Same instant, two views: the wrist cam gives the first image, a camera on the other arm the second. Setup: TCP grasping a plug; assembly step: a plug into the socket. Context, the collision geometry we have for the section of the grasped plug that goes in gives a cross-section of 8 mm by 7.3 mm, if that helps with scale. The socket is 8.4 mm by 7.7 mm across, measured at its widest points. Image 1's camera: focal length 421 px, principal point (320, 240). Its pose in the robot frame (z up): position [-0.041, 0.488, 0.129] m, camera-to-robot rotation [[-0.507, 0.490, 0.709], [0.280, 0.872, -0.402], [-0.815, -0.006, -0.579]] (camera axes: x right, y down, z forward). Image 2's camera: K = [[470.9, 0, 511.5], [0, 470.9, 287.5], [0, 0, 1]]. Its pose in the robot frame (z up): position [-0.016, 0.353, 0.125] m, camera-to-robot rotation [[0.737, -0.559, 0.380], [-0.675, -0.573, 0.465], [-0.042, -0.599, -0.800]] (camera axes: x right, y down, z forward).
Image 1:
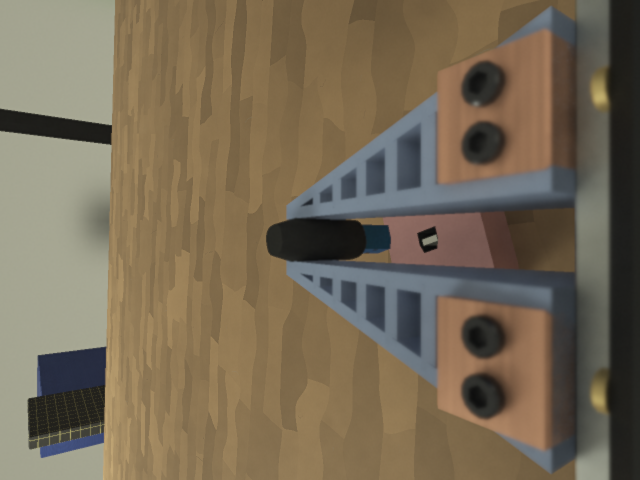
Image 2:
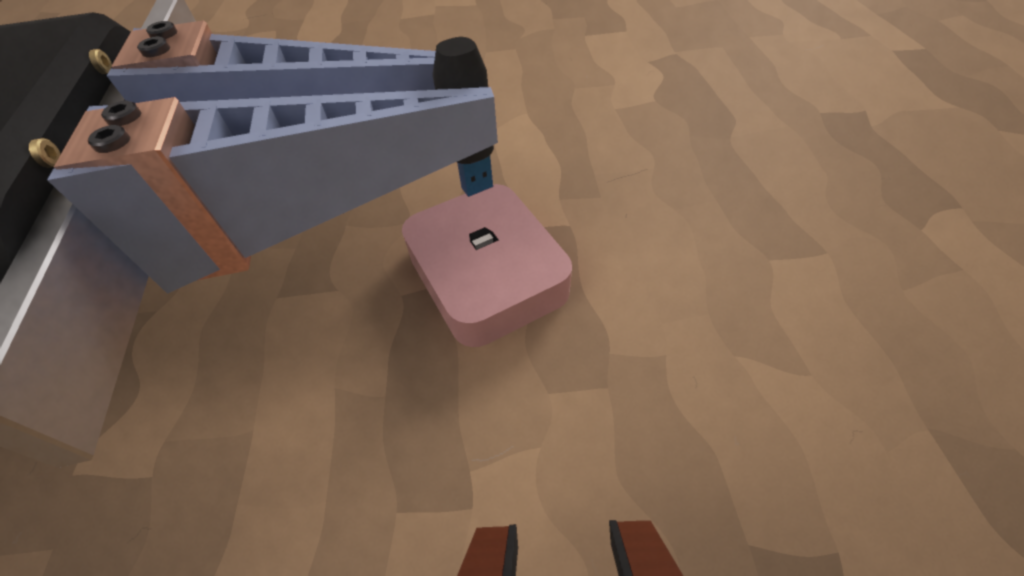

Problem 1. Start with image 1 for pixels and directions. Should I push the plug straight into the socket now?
Yes. It's lined up and straight, so guide it straight in.
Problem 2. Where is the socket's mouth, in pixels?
(428, 240)
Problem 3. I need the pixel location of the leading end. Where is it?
(382, 240)
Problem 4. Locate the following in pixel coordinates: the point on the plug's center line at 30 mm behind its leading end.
(303, 240)
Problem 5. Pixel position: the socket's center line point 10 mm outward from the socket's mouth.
(408, 240)
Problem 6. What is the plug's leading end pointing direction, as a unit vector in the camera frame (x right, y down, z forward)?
[0.81, 0.00, 0.58]
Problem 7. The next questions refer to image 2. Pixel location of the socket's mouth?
(482, 237)
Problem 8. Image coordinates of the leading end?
(475, 185)
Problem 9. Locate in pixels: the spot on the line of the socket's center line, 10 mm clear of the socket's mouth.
(479, 215)
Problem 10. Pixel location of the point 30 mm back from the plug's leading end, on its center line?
(461, 86)
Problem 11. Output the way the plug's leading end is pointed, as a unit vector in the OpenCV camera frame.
[0.04, 0.60, 0.80]
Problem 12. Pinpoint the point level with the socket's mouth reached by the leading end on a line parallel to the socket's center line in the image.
(482, 237)
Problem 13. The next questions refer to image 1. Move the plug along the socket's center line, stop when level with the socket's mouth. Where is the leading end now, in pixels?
(428, 240)
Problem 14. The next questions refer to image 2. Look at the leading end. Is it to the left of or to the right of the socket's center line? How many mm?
0.0 mm
